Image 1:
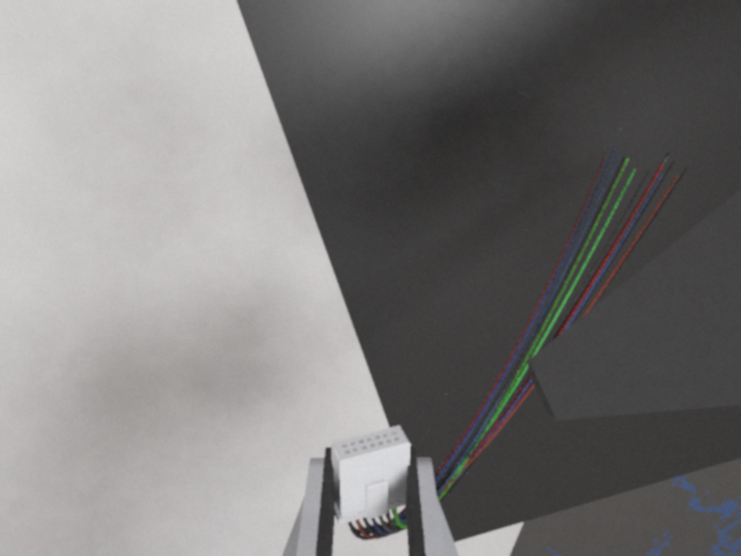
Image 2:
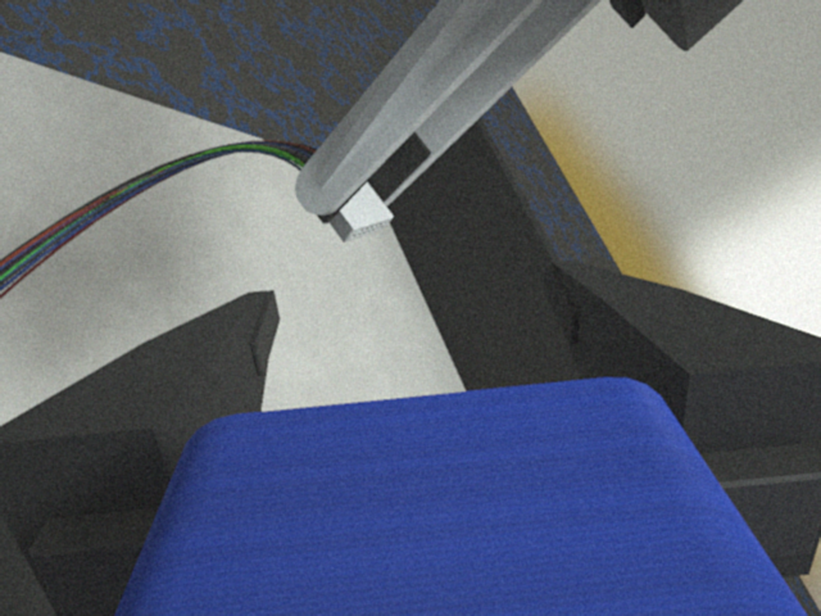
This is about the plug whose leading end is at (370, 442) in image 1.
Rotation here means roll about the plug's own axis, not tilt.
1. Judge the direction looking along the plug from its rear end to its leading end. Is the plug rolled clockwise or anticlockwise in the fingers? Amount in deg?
clockwise, 20°
